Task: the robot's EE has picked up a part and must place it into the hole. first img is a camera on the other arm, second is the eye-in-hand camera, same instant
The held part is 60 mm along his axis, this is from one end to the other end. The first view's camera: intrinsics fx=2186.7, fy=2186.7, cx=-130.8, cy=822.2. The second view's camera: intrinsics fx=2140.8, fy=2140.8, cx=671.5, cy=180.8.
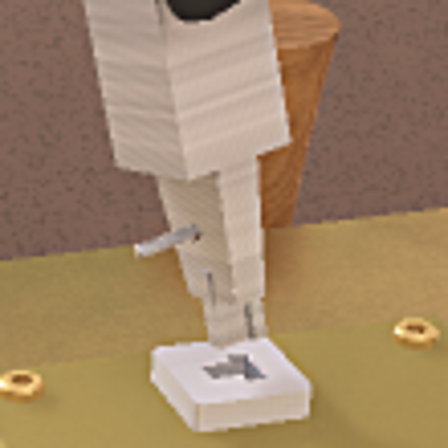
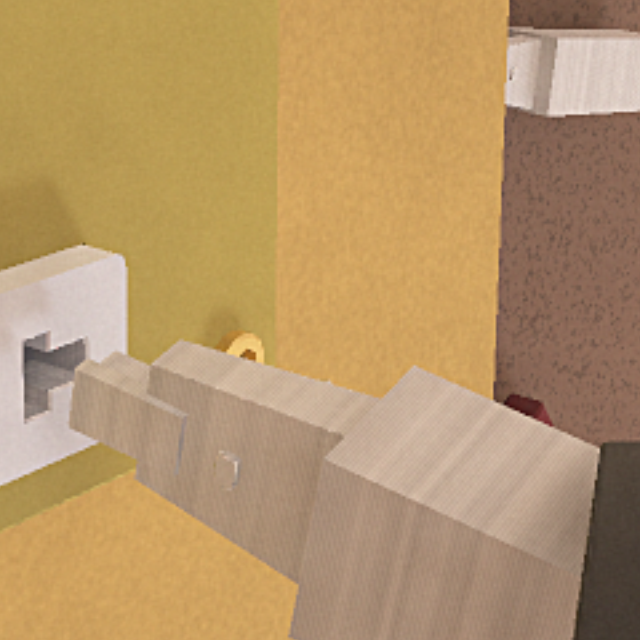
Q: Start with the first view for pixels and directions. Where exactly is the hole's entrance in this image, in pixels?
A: (231, 368)
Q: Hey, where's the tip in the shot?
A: (235, 340)
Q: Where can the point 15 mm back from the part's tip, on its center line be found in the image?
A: (208, 192)
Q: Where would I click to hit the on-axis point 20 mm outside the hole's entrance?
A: (255, 176)
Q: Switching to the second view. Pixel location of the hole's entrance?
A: (56, 369)
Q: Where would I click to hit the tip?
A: (92, 379)
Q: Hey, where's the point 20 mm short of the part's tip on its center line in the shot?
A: (372, 509)
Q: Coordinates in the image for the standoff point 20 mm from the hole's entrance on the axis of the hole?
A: (306, 446)
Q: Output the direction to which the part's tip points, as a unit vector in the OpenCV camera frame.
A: [-0.90, -0.37, 0.21]
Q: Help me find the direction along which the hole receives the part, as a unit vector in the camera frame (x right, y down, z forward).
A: [-0.87, -0.19, 0.46]
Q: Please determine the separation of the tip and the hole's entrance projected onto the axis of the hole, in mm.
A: 3 mm
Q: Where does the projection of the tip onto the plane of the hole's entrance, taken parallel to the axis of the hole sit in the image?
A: (56, 368)
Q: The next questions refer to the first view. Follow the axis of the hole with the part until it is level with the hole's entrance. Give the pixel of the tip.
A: (232, 368)
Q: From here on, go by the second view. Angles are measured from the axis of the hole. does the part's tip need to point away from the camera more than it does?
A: yes
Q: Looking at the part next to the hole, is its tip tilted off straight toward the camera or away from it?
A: Its tip is tilted off toward the camera.
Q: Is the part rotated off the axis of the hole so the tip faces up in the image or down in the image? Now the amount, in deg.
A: up, 7 degrees
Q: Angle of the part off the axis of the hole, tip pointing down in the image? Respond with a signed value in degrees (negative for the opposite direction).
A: -7
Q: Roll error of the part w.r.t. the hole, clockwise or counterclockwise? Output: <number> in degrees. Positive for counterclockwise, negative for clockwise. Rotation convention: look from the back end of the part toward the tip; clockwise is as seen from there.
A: +9
